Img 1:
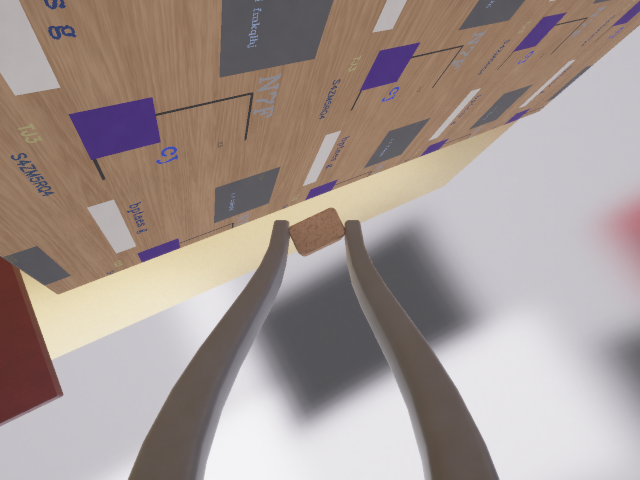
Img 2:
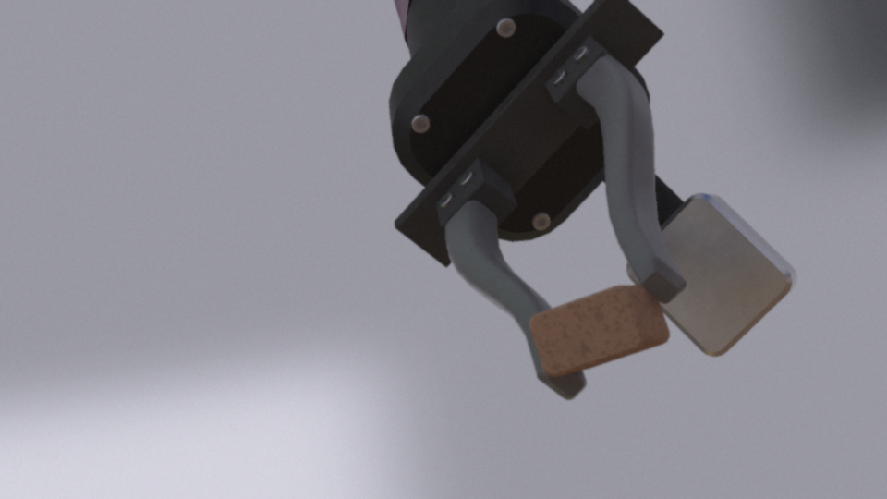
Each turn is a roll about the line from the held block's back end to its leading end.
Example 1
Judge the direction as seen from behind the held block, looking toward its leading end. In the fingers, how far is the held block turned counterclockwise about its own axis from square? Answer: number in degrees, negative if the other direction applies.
25
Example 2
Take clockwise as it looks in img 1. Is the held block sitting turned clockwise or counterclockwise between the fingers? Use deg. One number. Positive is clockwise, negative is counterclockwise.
-25
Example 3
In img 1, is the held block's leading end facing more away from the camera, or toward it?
away
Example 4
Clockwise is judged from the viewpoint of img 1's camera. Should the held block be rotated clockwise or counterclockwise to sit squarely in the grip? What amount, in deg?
clockwise, 25 degrees
